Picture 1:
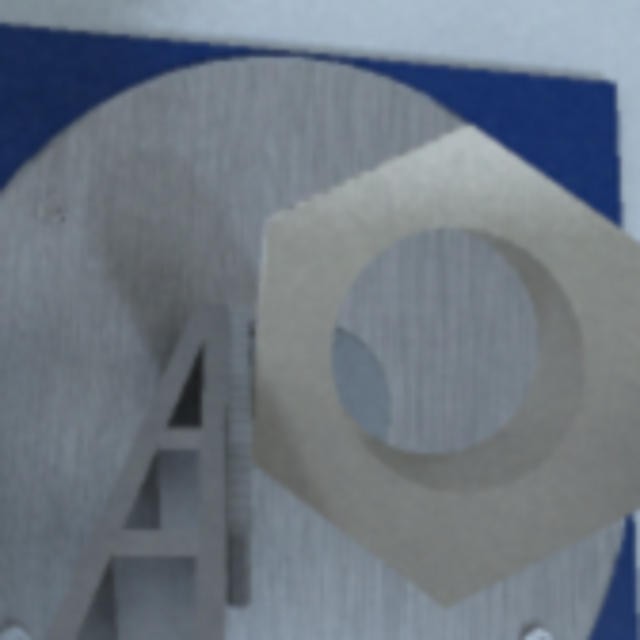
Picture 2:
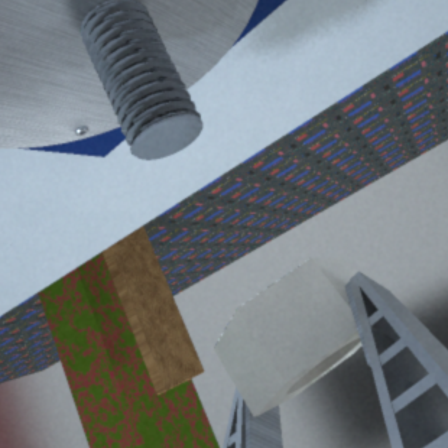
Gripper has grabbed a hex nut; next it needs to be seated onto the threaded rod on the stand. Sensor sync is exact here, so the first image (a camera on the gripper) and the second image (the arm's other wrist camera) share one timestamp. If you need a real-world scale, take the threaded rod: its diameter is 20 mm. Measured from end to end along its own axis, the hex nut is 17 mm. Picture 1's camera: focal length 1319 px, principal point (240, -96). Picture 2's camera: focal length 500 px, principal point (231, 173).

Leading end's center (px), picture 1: (428, 337)
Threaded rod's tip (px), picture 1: (318, 404)
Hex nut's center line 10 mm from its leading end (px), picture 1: (445, 348)
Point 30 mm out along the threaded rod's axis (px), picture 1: (401, 422)
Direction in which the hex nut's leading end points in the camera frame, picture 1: [0.00, 0.22, 0.97]
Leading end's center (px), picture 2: (279, 301)
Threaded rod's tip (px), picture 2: (169, 140)
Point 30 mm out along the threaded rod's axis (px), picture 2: (219, 247)
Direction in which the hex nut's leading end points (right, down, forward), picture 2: [-0.53, -0.70, 0.47]
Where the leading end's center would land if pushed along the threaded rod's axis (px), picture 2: (198, 136)
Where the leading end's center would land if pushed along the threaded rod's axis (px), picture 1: (294, 332)
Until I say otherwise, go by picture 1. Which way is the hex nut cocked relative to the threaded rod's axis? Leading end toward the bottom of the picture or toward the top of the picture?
Up
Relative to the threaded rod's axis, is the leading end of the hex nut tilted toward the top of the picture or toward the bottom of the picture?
Up
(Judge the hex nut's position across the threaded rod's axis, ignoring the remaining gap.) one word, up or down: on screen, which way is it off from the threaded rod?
up
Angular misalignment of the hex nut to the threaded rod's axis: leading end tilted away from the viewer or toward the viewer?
Away
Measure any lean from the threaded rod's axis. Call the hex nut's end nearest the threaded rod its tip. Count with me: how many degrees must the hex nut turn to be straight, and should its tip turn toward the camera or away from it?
13 degrees, toward the camera.
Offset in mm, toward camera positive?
4.0 mm
